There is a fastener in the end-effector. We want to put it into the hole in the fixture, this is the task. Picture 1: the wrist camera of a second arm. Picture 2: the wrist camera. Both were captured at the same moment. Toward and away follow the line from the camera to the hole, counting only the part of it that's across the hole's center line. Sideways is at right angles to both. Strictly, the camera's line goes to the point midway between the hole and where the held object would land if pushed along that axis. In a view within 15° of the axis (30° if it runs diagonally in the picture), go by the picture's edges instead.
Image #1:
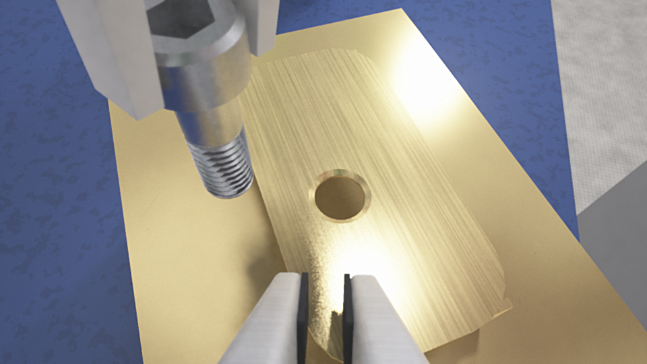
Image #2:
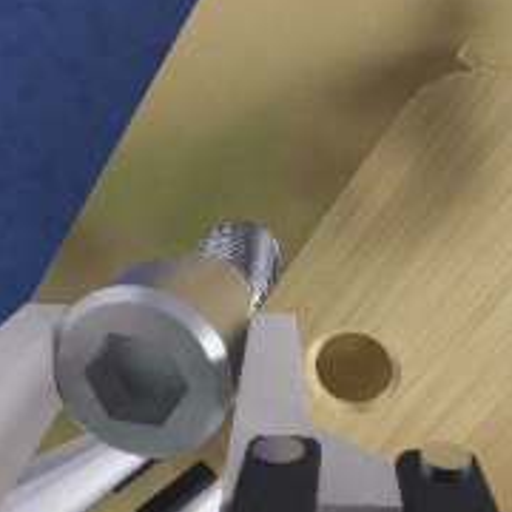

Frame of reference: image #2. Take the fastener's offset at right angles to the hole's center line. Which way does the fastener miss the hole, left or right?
left
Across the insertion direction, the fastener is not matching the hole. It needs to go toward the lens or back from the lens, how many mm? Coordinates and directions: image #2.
Back from the lens, 17.1 mm.
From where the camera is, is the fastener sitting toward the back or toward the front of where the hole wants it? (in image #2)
front
